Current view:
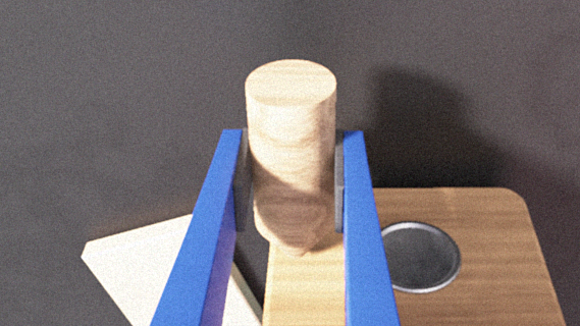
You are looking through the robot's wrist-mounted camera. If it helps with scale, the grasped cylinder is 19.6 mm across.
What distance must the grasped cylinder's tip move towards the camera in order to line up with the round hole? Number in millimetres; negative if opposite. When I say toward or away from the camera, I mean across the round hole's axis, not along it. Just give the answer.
-2
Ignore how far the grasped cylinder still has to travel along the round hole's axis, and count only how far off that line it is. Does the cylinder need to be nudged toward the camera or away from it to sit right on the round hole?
Away from it
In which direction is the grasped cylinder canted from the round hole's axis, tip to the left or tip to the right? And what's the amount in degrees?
left, 1°
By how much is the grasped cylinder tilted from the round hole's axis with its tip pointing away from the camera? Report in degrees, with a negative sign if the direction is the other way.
0
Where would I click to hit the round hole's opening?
[413, 253]
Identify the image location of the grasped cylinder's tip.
[296, 251]
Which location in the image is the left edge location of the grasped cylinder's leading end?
[286, 250]
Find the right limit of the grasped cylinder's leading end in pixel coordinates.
[306, 251]
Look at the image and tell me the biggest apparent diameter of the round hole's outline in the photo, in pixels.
80 px
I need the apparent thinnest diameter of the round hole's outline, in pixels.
58 px
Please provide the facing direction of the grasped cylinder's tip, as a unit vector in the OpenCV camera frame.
[-0.01, 0.85, 0.52]
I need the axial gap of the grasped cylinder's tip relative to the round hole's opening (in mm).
2 mm
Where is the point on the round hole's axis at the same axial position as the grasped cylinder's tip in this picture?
[414, 247]
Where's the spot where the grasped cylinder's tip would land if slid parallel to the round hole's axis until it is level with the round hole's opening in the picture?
[296, 257]
